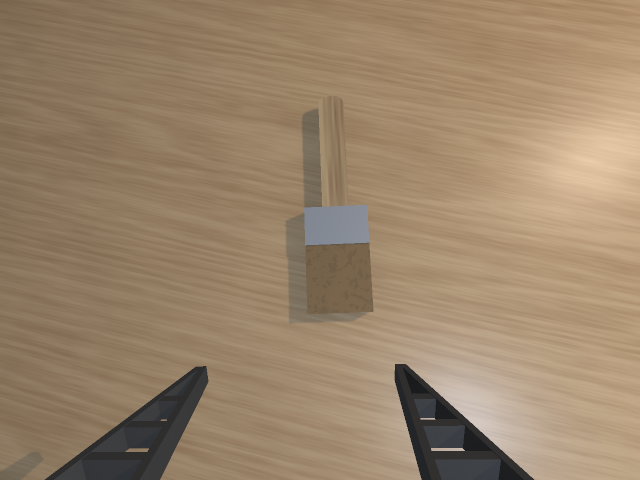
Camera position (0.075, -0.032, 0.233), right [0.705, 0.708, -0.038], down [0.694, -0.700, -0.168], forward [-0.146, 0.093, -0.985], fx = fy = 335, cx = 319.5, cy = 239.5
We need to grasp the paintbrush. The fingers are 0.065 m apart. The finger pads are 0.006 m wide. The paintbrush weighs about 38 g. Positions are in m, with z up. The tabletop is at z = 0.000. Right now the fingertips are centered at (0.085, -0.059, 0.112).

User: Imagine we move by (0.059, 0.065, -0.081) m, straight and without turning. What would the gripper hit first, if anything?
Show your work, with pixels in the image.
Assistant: Path of the gripper's tip: (300, 373) to (464, 335)
Height above the table: 0.112 m to 0.031 m
Nothing is in the way.
Answer: Nothing

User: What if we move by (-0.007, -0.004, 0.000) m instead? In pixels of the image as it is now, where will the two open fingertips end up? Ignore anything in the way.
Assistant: (184, 367) and (370, 365)

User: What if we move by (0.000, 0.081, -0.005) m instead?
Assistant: (367, 216) and (538, 212)
